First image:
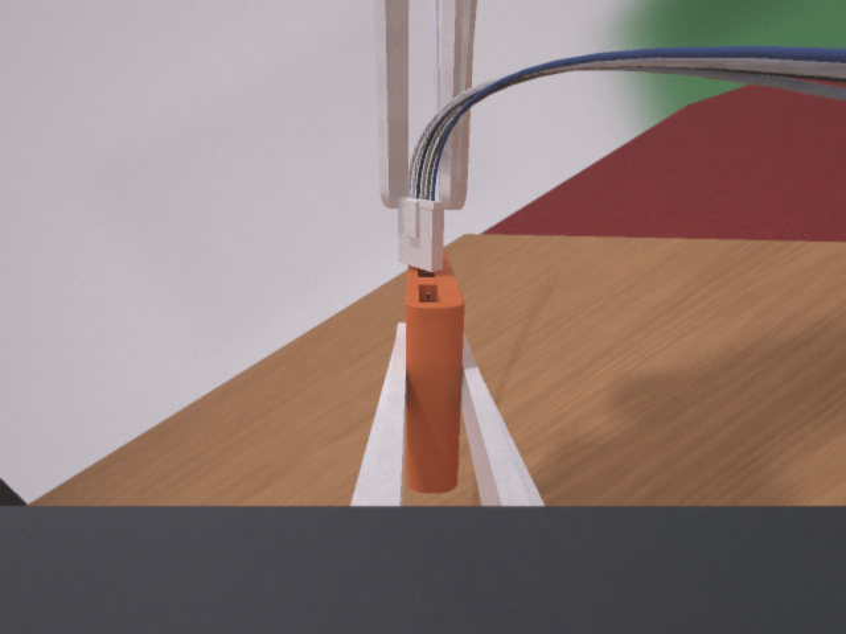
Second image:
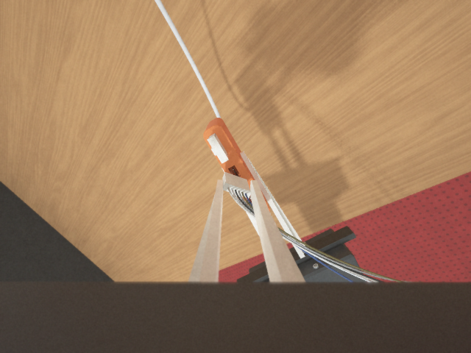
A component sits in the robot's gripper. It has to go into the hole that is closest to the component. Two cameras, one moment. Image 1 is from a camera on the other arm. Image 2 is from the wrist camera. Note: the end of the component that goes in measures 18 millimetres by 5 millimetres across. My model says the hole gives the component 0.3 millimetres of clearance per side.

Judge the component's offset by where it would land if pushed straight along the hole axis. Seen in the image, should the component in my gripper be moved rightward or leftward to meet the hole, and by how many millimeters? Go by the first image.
Rightward, 2.1 mm
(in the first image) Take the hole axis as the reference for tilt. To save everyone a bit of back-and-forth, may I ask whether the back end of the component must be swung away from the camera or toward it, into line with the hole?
Away
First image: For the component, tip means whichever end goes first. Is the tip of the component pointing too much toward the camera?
No
